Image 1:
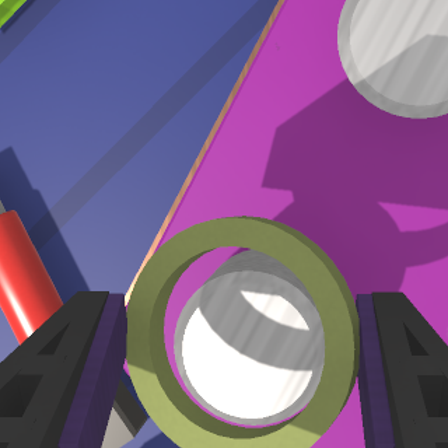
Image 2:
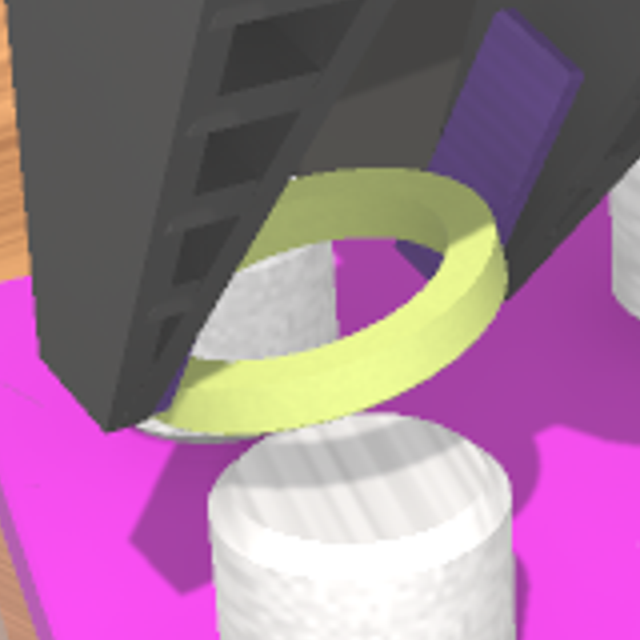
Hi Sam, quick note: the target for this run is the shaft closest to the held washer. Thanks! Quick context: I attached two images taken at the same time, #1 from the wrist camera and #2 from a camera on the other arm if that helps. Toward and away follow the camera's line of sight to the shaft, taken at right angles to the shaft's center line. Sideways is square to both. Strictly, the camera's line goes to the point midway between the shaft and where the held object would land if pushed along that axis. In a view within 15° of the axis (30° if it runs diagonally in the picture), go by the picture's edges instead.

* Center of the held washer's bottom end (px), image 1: (245, 334)
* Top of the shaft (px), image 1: (247, 352)
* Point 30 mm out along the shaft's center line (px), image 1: (200, 442)
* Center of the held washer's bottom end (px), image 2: (310, 319)
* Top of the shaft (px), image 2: (357, 476)
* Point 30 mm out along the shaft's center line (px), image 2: (338, 144)
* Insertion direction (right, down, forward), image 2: [0.07, 0.87, 0.49]
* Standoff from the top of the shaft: 12 mm
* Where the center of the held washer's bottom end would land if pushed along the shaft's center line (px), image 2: (318, 440)
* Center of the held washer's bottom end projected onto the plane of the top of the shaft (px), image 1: (259, 310)
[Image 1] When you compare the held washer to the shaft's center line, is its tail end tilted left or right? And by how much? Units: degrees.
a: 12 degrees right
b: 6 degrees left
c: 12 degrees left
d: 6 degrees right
c
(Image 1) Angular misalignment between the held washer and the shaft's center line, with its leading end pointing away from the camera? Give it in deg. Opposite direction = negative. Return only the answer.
+1
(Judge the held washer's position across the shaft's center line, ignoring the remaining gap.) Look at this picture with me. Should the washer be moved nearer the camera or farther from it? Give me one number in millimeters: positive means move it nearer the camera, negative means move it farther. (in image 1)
-7 mm
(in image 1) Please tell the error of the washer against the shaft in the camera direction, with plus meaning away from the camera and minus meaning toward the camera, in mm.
-7 mm
